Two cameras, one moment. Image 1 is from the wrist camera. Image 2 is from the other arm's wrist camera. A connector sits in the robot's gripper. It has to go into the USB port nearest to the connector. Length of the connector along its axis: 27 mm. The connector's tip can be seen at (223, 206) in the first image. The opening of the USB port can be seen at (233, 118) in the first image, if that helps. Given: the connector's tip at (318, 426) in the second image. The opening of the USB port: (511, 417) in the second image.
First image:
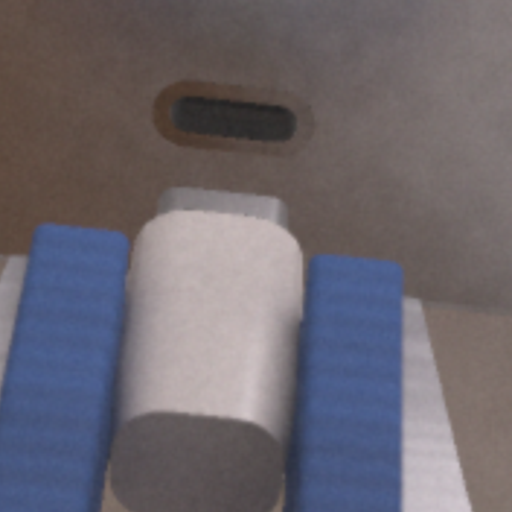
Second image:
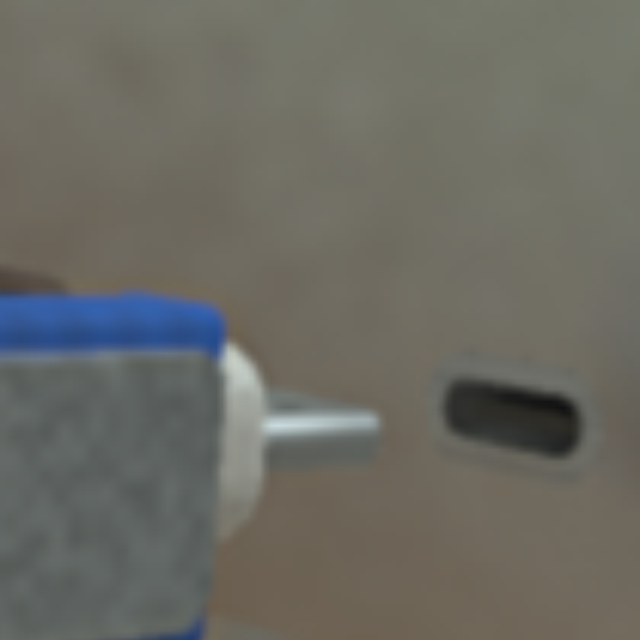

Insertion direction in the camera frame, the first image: [0.00, -0.60, 0.80]
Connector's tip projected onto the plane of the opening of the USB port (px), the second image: (510, 417)
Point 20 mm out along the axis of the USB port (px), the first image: (216, 285)
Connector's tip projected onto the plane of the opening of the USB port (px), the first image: (233, 118)

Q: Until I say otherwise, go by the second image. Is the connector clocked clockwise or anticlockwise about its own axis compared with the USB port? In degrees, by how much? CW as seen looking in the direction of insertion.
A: 0°
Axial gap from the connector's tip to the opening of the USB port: 0.011 m
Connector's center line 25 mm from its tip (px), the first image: (199, 445)

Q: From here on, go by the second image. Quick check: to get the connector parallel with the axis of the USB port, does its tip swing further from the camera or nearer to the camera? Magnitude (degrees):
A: 0°

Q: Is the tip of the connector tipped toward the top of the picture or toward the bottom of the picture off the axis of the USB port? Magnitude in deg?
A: 0°
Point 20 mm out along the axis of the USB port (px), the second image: (149, 435)
